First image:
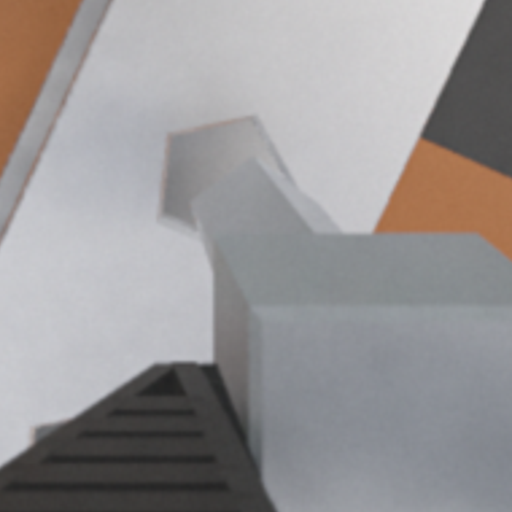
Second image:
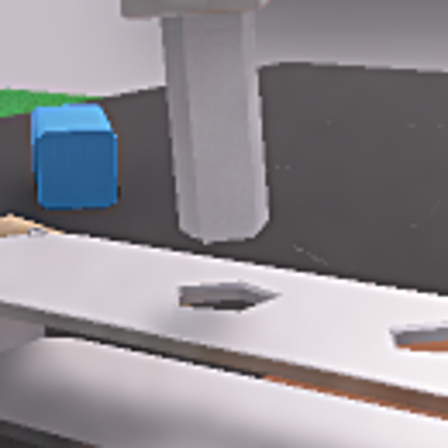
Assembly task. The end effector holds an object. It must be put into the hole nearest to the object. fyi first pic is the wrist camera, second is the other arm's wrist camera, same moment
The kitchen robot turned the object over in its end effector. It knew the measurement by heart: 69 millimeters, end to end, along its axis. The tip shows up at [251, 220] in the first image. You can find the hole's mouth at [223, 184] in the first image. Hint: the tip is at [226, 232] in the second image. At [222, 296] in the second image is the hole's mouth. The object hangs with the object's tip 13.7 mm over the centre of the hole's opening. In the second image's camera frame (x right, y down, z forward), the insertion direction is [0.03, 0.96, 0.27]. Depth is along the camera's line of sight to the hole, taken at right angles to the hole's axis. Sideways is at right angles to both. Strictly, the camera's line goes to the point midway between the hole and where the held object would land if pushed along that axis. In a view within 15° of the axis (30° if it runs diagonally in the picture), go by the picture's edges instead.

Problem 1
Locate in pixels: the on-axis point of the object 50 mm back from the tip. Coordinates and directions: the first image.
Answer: [349, 372]
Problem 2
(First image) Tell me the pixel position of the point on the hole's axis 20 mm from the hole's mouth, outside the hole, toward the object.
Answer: [252, 232]
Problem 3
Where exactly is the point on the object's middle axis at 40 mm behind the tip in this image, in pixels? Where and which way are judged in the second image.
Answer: [210, 44]
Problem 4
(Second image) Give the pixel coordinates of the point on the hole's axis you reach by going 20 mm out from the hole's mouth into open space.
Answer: [221, 204]
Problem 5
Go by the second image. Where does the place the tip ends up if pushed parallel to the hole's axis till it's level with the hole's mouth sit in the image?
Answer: [227, 294]
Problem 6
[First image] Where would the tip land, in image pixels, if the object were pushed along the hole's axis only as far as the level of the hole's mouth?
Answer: [232, 188]
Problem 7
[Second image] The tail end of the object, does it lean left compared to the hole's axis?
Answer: Yes
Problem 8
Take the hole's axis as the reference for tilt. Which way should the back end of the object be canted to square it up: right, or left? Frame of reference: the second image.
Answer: It should be canted right.
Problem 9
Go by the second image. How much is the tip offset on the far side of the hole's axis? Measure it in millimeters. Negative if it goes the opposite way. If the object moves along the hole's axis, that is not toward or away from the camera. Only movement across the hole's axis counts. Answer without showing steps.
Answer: 1
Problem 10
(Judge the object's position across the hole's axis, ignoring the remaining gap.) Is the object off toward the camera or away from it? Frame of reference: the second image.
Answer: away
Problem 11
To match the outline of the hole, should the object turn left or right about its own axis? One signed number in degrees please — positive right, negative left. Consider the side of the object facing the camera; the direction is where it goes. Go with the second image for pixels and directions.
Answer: -24
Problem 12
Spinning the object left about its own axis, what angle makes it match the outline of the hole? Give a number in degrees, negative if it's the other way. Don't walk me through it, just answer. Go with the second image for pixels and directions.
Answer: 24
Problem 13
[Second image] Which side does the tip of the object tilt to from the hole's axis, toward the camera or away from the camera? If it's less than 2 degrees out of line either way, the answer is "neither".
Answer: neither
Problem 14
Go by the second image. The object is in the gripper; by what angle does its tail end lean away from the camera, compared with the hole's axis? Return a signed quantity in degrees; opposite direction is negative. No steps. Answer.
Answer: -1
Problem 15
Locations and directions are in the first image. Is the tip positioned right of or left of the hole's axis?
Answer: Right
